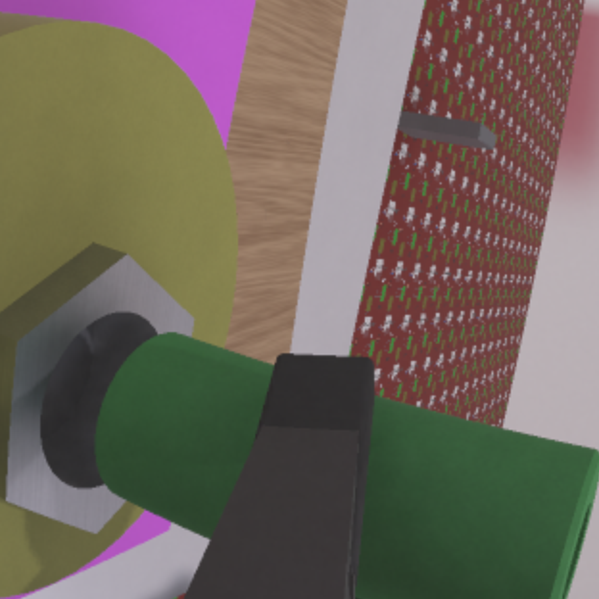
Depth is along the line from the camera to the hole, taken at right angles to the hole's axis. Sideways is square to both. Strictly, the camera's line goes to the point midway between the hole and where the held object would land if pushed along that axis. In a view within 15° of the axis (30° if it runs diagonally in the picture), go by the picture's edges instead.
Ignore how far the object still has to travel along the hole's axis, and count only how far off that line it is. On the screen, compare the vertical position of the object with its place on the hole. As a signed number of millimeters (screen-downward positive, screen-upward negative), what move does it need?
+0.9 mm
